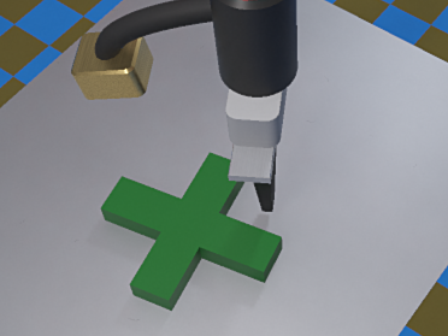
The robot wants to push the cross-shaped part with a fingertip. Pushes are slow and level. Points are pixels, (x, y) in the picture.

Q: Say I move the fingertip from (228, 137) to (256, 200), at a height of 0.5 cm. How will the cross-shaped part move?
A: It slides, and turns clockwise by about 25° (seen from above).
